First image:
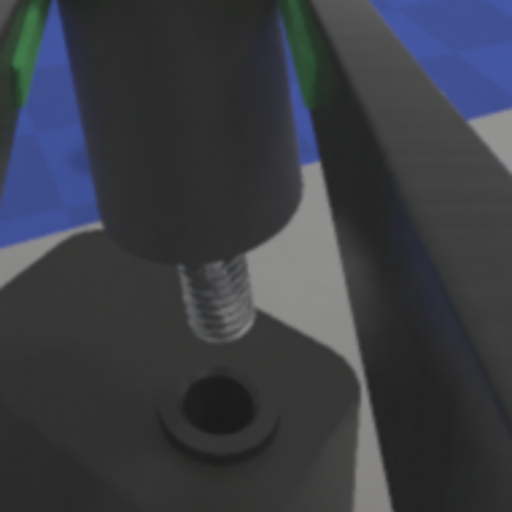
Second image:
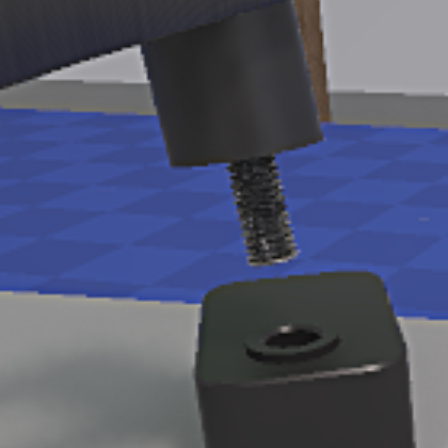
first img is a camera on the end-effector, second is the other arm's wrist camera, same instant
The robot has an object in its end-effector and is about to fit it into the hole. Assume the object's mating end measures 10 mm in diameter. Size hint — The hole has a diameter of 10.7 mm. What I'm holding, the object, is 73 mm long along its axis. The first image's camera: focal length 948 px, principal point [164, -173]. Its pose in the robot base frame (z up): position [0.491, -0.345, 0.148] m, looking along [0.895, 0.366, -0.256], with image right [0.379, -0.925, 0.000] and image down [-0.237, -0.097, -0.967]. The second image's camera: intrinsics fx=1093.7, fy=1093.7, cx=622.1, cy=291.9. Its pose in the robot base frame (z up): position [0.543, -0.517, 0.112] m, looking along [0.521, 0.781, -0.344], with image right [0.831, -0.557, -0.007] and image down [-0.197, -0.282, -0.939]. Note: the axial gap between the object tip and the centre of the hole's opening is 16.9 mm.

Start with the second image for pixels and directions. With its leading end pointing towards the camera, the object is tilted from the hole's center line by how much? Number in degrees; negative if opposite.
7
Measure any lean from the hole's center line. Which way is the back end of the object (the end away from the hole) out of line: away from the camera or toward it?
Away from the camera
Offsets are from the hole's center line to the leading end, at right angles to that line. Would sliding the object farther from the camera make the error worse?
No
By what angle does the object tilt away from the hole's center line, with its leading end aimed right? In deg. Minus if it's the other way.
6
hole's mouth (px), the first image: [218, 399]
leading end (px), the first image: [221, 317]
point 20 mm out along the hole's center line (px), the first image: [220, 287]
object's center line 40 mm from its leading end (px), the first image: [180, 72]
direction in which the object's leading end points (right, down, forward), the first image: [0.15, 0.95, 0.27]
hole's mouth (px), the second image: [292, 335]
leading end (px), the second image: [273, 260]
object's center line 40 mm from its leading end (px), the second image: [225, 53]
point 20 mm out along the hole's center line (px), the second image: [281, 241]
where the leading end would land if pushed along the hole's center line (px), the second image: [283, 339]
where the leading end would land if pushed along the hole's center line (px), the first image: [219, 412]
